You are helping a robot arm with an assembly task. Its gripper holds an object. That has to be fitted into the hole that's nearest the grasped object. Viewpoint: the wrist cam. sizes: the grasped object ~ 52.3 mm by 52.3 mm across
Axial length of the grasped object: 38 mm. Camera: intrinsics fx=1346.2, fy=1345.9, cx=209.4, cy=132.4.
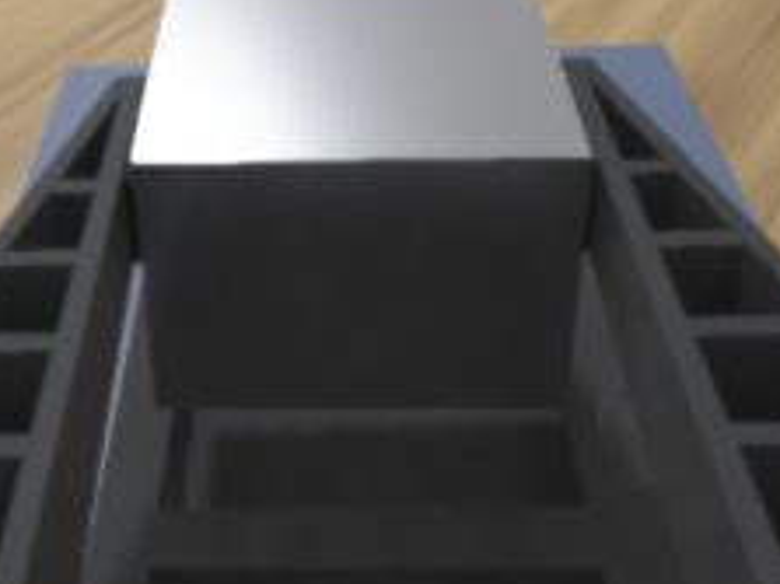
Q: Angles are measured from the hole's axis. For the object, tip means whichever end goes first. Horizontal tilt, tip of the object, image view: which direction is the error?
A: Left
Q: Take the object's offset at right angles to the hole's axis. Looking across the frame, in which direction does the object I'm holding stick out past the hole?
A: To the left.
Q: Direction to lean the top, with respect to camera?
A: Away from the camera.
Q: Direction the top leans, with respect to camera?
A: Toward the camera.
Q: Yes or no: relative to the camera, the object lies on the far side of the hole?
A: Yes
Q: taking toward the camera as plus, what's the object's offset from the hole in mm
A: -1 mm
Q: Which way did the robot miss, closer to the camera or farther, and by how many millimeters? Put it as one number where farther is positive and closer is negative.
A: +1 mm
